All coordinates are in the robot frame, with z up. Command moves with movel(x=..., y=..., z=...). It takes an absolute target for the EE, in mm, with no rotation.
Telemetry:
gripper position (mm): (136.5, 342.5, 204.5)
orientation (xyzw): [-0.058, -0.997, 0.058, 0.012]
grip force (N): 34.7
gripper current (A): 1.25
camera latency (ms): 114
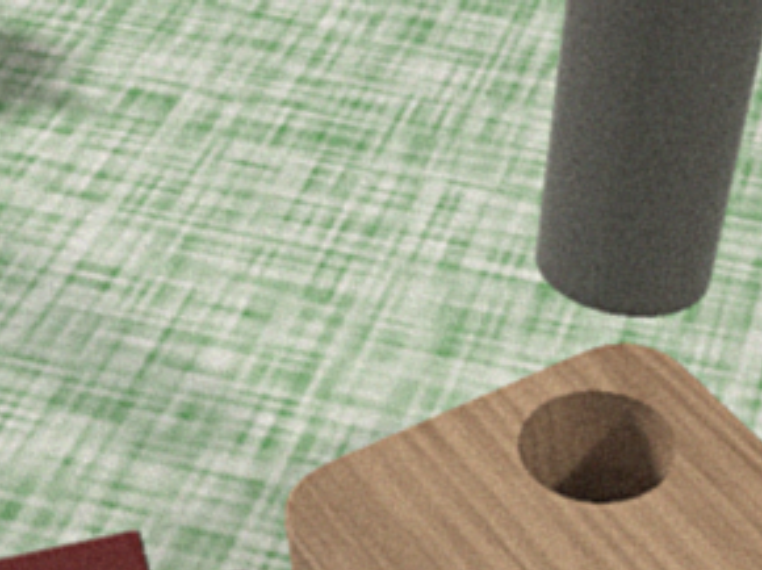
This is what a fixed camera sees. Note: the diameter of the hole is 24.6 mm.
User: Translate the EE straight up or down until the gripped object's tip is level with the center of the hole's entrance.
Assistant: movel(x=136.5, y=342.5, z=168.0)
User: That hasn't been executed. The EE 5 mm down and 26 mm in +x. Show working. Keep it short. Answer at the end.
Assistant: Now at (136.5, 342.5, 204.5)
Move by (26.0, 0.0, -5.0)
x: 136.5 + 26.0 = 162.5
y: 342.5 + 0.0 = 342.5
z: 204.5 - 5.0 = 199.5
Answer: movel(x=162.5, y=342.5, z=199.5)
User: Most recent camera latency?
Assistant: 114 ms
